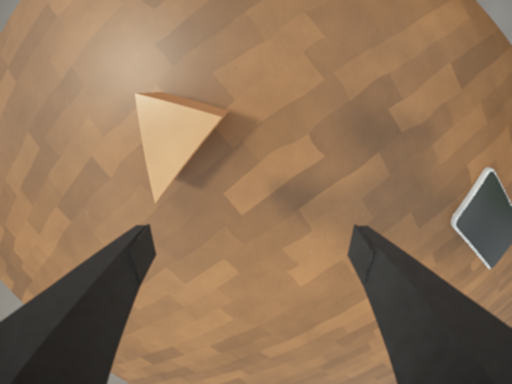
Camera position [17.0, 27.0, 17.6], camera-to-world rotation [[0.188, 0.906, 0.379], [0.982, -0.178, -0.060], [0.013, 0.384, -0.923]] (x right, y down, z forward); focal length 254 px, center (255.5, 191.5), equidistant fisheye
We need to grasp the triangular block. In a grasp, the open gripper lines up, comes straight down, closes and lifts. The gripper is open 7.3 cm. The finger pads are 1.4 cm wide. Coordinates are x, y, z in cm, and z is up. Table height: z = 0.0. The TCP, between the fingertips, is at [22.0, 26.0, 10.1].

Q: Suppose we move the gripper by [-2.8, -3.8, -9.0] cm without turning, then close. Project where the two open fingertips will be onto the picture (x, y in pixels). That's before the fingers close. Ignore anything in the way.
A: [138, 140] and [242, 137]

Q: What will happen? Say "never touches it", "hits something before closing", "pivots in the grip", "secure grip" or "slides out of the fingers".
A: secure grip

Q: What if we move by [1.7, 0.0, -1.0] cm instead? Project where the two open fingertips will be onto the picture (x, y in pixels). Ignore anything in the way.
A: [174, 259] and [343, 259]

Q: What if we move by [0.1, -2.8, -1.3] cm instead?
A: [111, 233] and [273, 238]

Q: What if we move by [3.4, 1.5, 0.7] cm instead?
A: [214, 311] and [384, 301]

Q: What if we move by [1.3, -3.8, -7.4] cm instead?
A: [148, 203] and [255, 204]

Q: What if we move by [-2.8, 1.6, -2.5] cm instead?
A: [188, 141] and [363, 144]

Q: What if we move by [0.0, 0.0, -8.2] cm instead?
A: [196, 170] and [307, 171]

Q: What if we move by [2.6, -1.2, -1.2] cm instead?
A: [160, 274] and [317, 276]

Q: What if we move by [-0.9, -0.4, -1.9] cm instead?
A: [152, 199] and [325, 199]
